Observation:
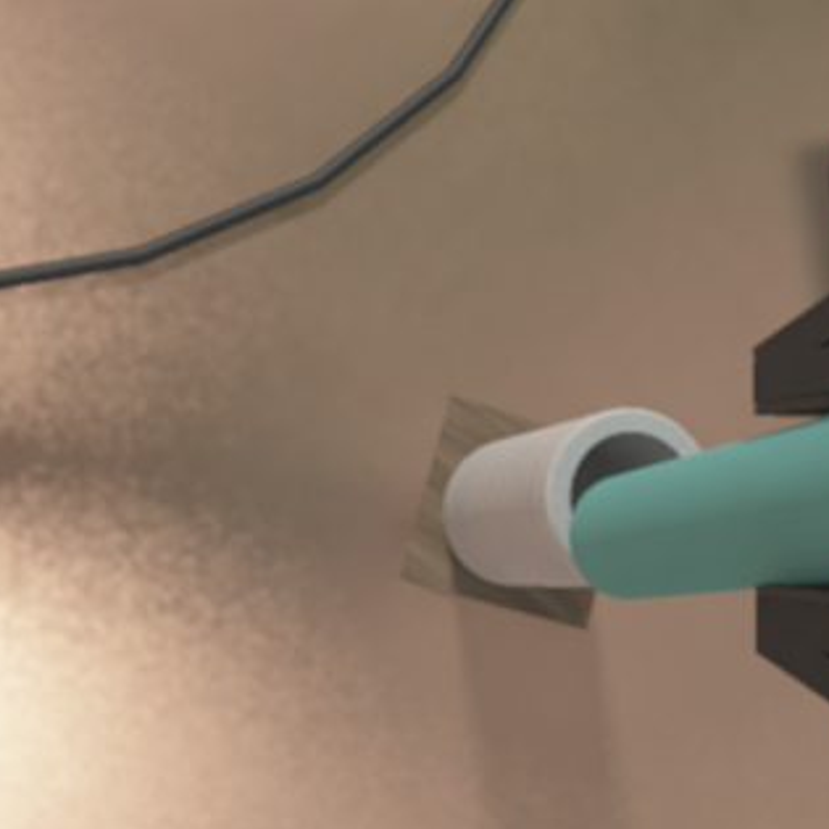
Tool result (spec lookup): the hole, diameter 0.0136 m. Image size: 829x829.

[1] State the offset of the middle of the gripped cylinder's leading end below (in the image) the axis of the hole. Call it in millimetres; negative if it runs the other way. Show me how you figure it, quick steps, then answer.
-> Tip at [628, 537], hole at [633, 497]
Gap along the axis ≈ 6.0 mm
Pushed straight in, it lands at [607, 538]
Its miss has a component of 38.5 px down in the image
Scale that way ≈ 9.86 px/mm
Offset = 38.5 / 9.86 = 3.9 mm
Answer: 3.9

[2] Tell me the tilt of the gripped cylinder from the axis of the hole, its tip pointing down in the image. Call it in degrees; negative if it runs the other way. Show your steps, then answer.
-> Tip at [628, 537]
30 mm back along its center line: [760, 513]
If it were straight, that would be at [758, 529]
The difference has a component of 16.1 px up in the image
At about 12.39 px/mm, that's 16.1 / 12.39 = 1.3 mm
Its rear end leans asin(1.3 / 30) = 2° that way, so its tip points down in the image
Answer: 2

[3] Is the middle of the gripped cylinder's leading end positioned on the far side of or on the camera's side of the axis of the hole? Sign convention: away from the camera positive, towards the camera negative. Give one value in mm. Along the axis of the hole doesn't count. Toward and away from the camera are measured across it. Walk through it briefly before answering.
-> Tip at [628, 537], hole at [633, 497]
Gap along the axis ≈ 6.0 mm
Pushed straight in, it lands at [607, 538]
Its miss has a component of 29.8 px towards the camera
Scale that way ≈ 9.28 px/mm
Offset = 29.8 / 9.28 = 3.2 mm
Answer: -3.2

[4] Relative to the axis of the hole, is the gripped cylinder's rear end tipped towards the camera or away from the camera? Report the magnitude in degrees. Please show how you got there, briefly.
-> If it were straight, the gripped cylinder would be seen about 21° from end-on
It's seen about 21° from end-on
Its rear end leans 21 - 21 = 0°
Answer: 0°

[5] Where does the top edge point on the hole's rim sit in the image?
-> [627, 431]

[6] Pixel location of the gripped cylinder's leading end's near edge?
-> [569, 543]

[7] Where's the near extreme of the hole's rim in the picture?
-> [570, 503]

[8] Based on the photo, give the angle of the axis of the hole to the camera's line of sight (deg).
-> 21°

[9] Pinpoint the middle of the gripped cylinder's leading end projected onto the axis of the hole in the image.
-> [654, 495]
